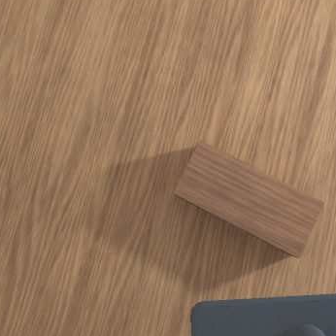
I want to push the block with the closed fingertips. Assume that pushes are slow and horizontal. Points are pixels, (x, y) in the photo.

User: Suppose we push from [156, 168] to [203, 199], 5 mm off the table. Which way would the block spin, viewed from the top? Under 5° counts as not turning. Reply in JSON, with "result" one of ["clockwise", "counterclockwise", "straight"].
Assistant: {"result": "counterclockwise"}
